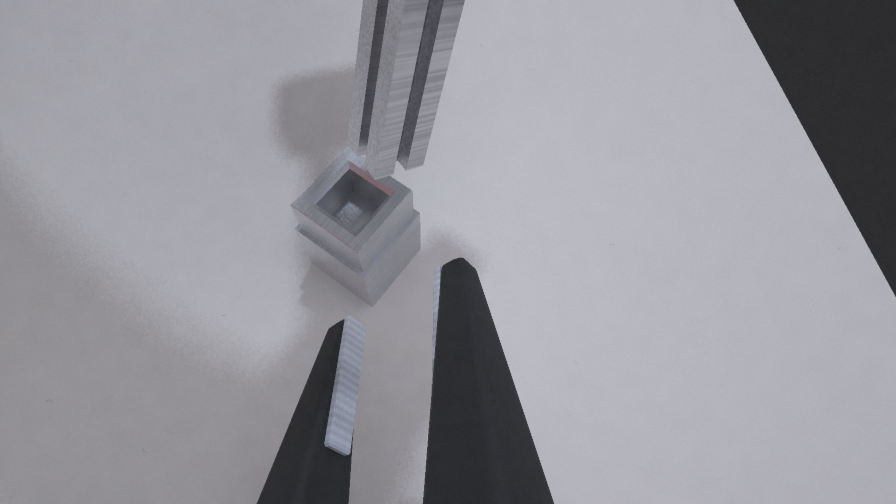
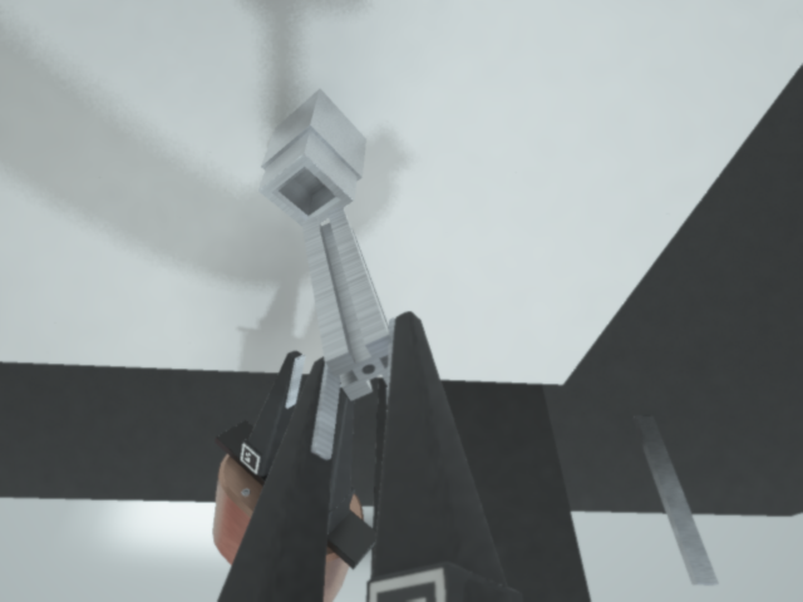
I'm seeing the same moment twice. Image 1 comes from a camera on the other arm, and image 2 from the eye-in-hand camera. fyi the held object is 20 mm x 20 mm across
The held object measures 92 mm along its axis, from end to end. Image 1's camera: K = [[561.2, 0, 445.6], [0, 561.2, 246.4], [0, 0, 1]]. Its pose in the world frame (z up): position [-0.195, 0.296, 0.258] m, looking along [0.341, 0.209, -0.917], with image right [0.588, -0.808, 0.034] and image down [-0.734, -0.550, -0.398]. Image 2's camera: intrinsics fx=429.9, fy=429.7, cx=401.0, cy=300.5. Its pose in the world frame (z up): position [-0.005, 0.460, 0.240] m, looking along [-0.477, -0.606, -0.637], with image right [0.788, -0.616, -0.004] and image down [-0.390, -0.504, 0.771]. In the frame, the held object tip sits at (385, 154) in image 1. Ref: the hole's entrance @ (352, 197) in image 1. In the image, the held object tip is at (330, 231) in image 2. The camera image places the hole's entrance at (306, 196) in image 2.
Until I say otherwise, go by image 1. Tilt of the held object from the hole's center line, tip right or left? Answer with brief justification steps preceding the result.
Tip at (385, 154)
50 mm back along its center line: (408, 25)
If it were straight, that would be at (373, 55)
The difference has a component of 42.3 px right
At about 3.51 px/mm, that's 42.3 / 3.51 = 12.1 mm
Its back end leans asin(12.1 / 50) = 14° that way, so its tip points left
Final answer: Left
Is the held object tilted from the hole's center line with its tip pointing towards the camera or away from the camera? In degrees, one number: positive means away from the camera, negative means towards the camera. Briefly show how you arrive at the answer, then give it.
Tip at (385, 154)
50 mm back along its center line: (408, 25)
If it were straight, that would be at (373, 55)
The difference has a component of 32.9 px away from the camera
At about 2.74 px/mm, that's 32.9 / 2.74 = 12.0 mm
Its back end leans asin(12.0 / 50) = 14° that way, so its tip points towards the camera
Final answer: -14
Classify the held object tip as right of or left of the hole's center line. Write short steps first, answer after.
Tip at (385, 154), hole at (352, 197)
Gap along the axis ≈ 26.0 mm
Pushed straight in, it lands at (389, 190)
Its miss has a component of 38.0 px right
Scale that way ≈ 2.52 px/mm
Offset = 38.0 / 2.52 = 15.1 mm
Final answer: Right
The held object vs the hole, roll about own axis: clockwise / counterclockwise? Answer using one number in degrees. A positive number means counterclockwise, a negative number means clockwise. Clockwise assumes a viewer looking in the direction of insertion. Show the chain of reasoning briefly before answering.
Across its tip, its midline runs from (360, 161) to (408, 148)
Matched to the hole, that would run from (367, 167) to (401, 142)
So it's rolled about 21° clockwise
Final answer: -21
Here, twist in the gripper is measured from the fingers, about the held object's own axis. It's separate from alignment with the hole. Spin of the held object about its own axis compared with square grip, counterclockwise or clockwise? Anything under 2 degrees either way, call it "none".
Clockwise
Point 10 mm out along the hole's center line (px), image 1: (348, 184)
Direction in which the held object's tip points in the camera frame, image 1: [-0.22, 0.63, 0.74]
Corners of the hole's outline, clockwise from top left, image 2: (277, 193), (305, 171), (335, 199), (307, 218)
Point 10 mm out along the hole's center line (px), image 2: (303, 208)
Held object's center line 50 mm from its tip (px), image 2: (347, 291)
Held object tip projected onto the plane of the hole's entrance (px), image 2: (336, 197)
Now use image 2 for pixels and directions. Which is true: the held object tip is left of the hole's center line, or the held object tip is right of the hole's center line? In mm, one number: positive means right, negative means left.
+14.6
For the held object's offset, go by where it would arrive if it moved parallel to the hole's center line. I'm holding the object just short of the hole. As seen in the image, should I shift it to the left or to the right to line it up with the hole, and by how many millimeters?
To the left, 14.6 mm
